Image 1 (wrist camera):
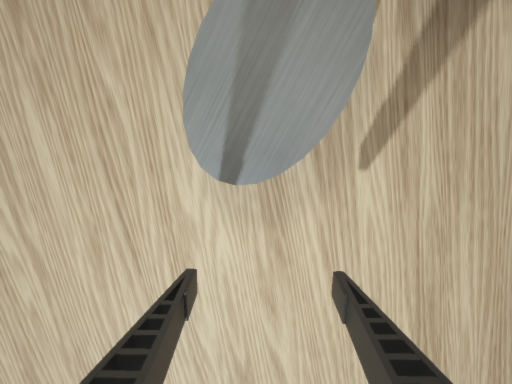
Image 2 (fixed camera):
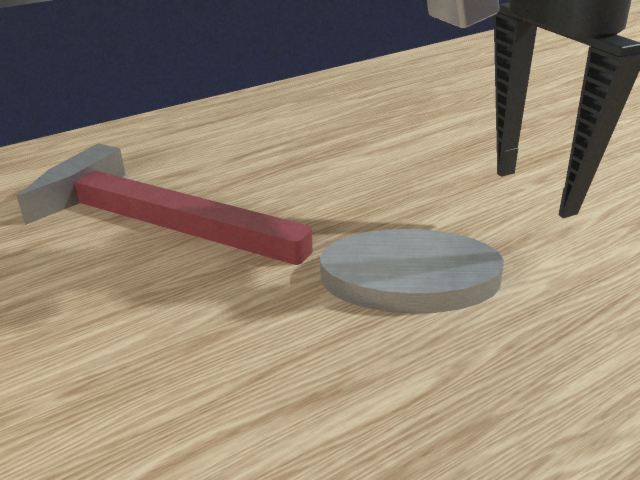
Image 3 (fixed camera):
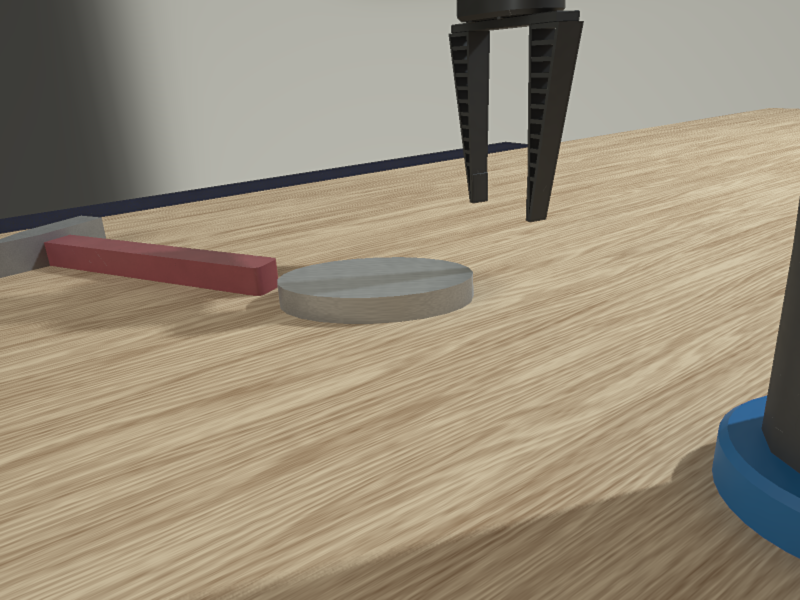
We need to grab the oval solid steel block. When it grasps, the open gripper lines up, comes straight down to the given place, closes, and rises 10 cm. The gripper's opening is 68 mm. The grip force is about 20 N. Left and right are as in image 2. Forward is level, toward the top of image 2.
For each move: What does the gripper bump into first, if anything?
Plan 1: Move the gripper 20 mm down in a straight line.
Nothing
